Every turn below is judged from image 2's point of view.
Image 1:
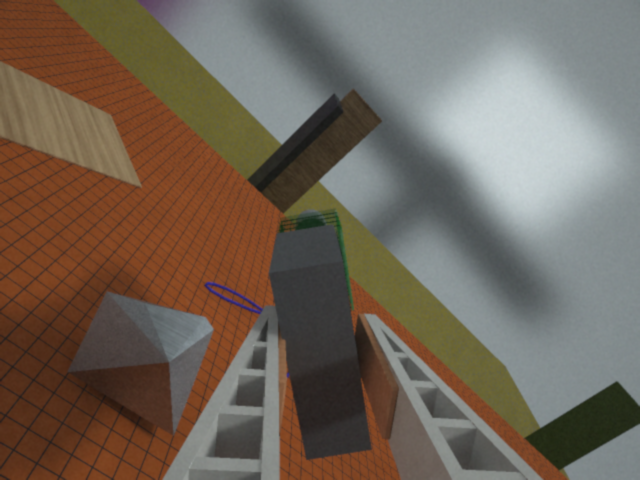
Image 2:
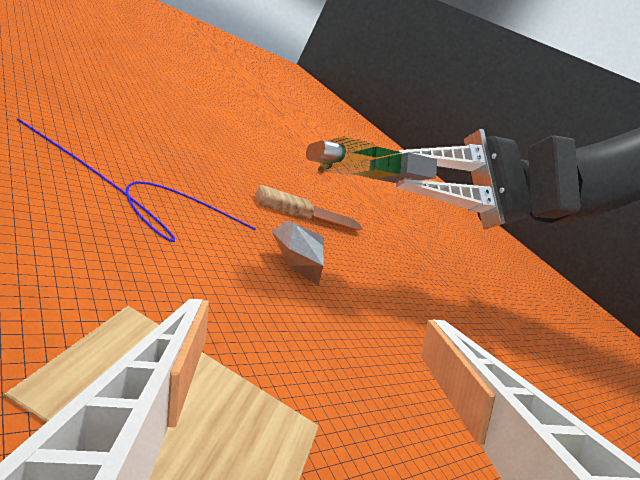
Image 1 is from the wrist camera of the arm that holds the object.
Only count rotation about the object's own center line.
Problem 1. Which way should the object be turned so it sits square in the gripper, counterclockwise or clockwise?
counterclockwise
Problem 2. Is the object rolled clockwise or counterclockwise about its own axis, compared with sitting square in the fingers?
clockwise
